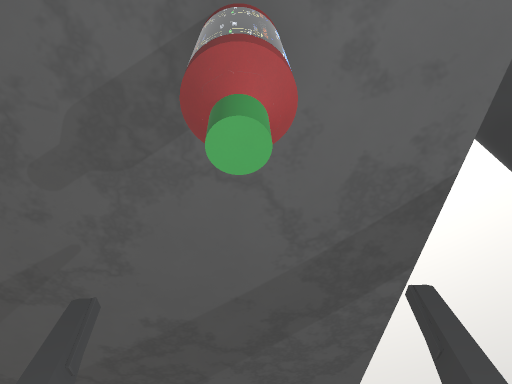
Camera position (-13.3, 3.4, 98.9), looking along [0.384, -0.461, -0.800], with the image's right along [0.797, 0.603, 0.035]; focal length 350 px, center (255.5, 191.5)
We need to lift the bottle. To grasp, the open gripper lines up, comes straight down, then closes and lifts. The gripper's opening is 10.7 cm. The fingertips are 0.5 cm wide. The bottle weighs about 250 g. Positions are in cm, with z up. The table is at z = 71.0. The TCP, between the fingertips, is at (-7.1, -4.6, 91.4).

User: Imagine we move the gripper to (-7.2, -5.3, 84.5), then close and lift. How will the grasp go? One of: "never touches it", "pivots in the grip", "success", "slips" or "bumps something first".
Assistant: never touches it

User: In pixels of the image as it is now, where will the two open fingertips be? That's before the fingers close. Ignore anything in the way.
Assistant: (133, 193) and (342, 185)

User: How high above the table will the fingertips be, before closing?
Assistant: 13.5 cm

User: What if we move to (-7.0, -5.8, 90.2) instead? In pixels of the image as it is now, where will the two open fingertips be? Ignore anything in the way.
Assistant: (98, 291) and (371, 280)

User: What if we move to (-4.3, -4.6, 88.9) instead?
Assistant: (179, 275) and (424, 265)

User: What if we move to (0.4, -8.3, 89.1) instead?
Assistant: (223, 349) and (423, 341)

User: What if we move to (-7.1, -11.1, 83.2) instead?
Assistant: (100, 242) and (273, 235)
